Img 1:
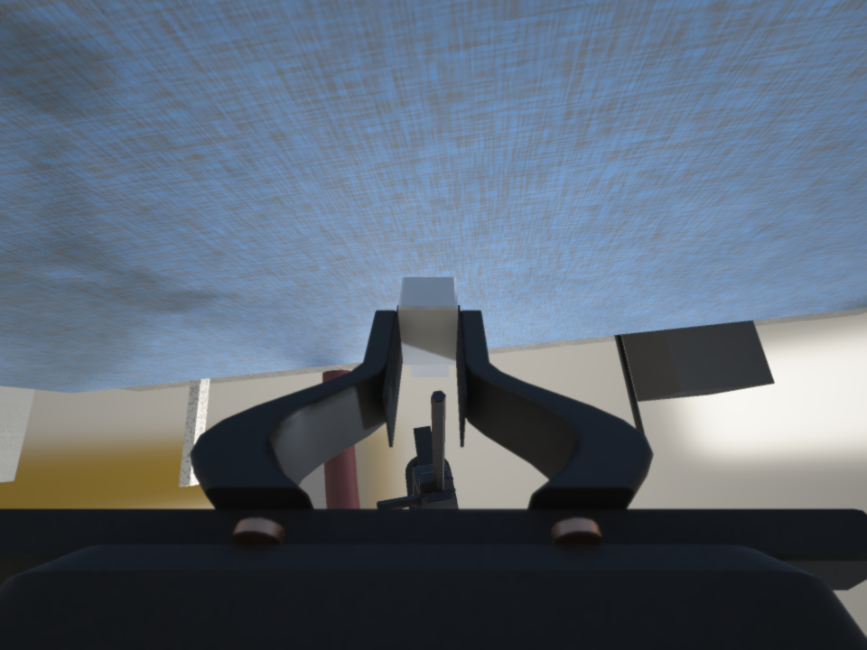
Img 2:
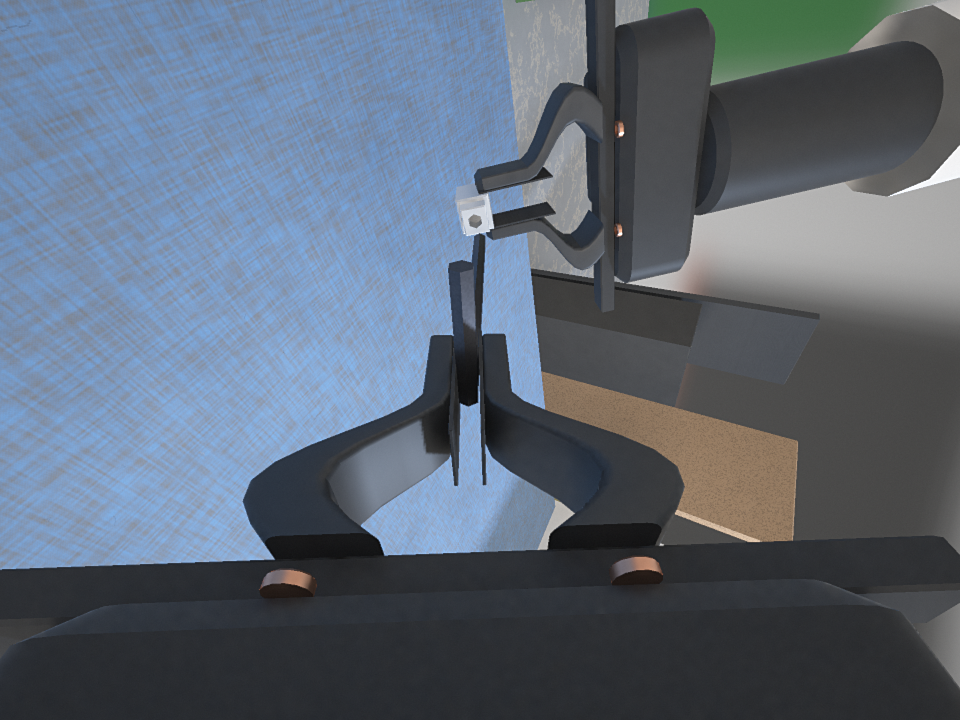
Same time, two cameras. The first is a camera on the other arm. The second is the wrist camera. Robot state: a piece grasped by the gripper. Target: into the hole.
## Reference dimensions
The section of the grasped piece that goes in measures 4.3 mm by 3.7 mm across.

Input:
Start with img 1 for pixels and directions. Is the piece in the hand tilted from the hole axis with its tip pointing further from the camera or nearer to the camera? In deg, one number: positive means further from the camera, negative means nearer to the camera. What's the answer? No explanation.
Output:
-3

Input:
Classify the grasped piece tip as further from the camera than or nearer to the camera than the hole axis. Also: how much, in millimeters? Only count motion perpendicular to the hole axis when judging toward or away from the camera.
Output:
Nearer, 1.2 mm

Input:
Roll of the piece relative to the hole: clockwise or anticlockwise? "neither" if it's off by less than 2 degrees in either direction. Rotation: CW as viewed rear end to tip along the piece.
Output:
Clockwise
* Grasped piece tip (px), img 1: [438, 395]
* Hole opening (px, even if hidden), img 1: [430, 365]
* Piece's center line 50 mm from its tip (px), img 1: [438, 473]
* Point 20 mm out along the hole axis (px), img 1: [431, 410]
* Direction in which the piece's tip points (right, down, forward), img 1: [0.00, -0.71, -0.70]
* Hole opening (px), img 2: [475, 221]
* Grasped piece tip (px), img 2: [480, 238]
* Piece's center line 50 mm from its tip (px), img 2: [473, 324]
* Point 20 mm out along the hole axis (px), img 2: [475, 244]
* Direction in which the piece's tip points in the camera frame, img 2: [0.02, -0.62, 0.78]
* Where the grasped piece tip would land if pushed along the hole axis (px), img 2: [479, 226]
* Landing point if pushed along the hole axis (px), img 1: [438, 368]
